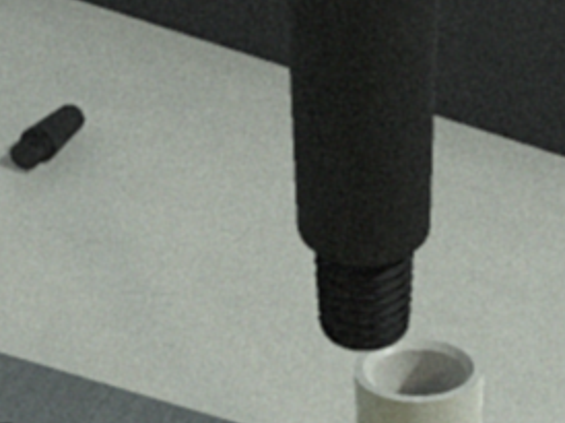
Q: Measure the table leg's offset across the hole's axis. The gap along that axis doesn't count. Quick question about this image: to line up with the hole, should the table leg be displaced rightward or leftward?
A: It should be displaced rightward.

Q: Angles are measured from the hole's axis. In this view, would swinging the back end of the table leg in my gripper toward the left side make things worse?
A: No

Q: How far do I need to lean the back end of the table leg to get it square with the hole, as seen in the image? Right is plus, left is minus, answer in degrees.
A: -2°

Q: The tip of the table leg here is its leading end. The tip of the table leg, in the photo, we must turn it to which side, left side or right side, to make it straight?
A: right

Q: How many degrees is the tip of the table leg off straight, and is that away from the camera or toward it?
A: 17°, away from the camera
